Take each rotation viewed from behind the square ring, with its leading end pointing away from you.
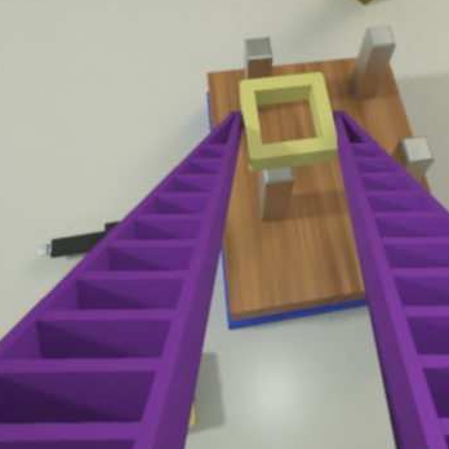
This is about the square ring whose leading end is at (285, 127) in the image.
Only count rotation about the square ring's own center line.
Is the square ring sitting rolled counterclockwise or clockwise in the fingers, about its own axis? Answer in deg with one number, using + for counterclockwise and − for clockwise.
9
